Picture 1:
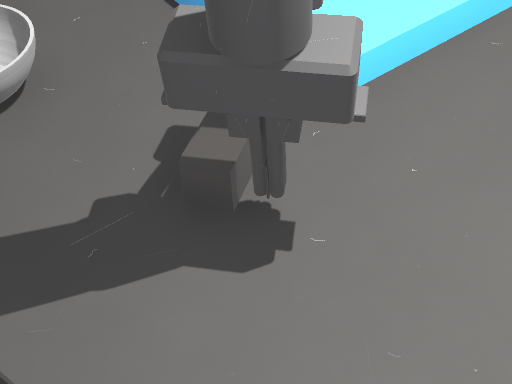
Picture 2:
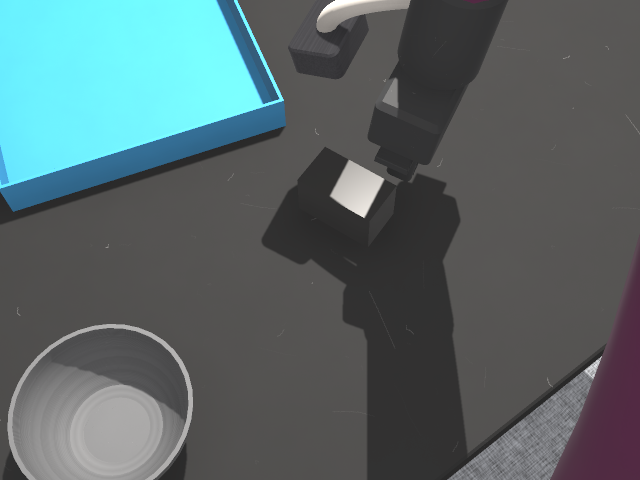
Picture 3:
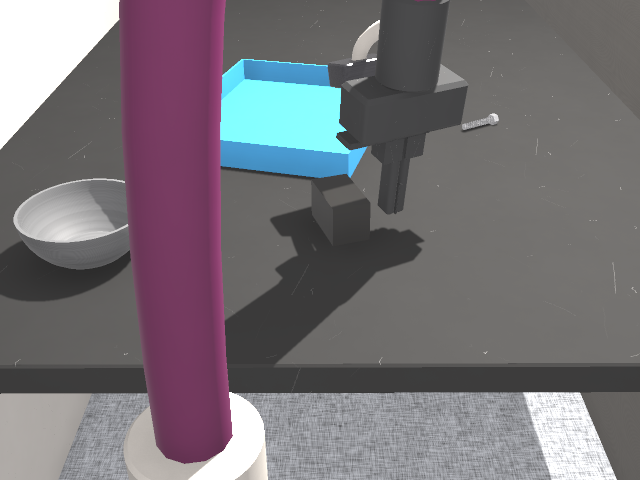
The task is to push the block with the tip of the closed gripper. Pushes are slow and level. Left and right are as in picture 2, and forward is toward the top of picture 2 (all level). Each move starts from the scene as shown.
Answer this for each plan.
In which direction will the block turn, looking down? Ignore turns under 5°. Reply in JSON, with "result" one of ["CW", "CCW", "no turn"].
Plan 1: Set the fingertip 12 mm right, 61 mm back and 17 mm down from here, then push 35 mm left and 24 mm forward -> {"result": "no turn"}
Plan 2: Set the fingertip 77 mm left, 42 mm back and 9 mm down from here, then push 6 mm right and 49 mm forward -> {"result": "CW"}
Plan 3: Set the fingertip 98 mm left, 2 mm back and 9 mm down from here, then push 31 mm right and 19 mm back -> {"result": "CCW"}
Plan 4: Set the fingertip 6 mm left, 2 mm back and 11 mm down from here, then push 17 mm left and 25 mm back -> {"result": "CW"}
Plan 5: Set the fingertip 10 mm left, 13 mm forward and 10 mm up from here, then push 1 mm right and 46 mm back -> {"result": "CW"}
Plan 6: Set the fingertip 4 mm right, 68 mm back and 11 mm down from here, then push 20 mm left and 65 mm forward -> {"result": "CCW"}
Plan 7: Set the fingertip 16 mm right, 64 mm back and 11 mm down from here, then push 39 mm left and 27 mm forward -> {"result": "no turn"}
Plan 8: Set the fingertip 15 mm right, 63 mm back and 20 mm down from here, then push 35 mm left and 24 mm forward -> {"result": "no turn"}
